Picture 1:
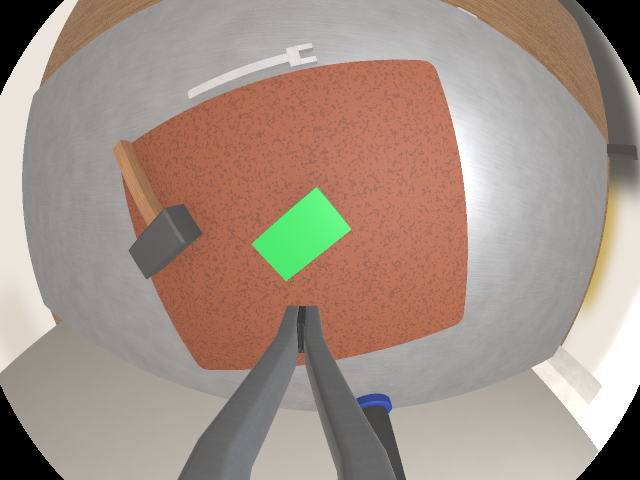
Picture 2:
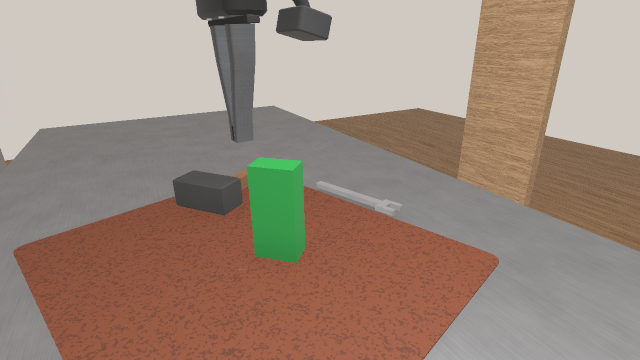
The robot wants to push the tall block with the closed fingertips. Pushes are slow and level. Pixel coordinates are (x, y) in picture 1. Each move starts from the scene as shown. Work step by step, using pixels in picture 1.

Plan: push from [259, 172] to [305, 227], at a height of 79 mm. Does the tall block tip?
Center of mass: [305, 220]
The push is 79 mm up, and the edge of the base is 17 mm past the center of mass.
Tipping takes table friction over about 0.2, and most tables have more.
Answer: Yes

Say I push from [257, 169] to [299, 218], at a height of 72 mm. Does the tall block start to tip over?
Center of mass: [305, 220]
The push is 72 mm up, and the edge of the base is 17 mm past the center of mass.
Tipping takes table friction over about 0.2, and most tables have more.
Answer: Yes.
